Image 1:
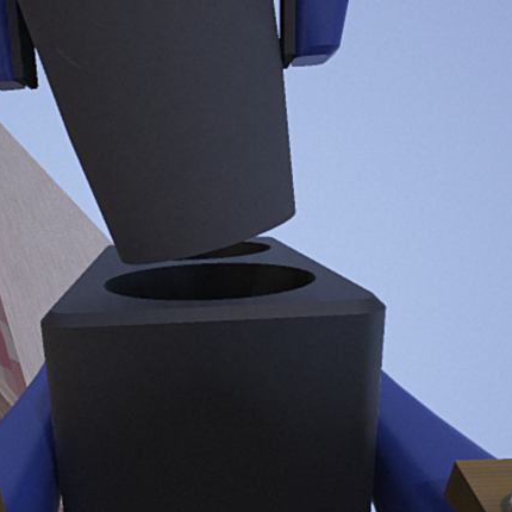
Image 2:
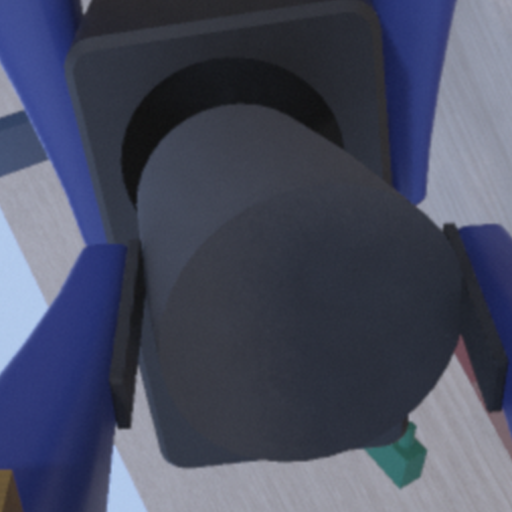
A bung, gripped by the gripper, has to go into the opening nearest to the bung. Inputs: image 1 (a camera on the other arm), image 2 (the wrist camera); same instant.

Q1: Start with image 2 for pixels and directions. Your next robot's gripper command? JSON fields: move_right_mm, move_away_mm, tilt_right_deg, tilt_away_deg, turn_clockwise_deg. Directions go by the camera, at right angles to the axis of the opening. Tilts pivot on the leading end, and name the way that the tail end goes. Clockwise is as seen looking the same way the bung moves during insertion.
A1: {"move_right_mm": -0.2, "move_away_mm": -2.2, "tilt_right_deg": -12, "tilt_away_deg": 5, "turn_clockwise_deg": 0}
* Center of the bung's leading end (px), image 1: (205, 234)
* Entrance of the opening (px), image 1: (207, 278)
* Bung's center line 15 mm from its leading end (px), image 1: (179, 128)
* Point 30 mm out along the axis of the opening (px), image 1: (201, 48)
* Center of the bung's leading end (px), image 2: (235, 199)
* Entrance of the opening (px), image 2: (232, 165)
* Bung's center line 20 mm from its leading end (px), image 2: (274, 264)
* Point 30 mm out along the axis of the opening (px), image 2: (235, 282)
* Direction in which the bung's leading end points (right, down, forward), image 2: [-0.21, -0.43, 0.88]
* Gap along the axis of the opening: 6.1 mm
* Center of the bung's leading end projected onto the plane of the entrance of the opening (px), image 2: (234, 179)
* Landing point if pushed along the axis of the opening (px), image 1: (207, 276)

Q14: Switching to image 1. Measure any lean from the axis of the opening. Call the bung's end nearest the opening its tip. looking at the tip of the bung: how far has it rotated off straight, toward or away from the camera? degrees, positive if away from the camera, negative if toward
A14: +4.1°

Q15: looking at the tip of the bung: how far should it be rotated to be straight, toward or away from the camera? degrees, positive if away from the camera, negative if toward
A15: -4.1°

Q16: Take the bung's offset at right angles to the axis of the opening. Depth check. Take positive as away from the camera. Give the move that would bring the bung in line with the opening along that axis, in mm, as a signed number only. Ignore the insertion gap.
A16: -2.2

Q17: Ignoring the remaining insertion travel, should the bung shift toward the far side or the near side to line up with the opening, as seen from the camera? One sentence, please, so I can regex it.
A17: It should shift toward the near side.
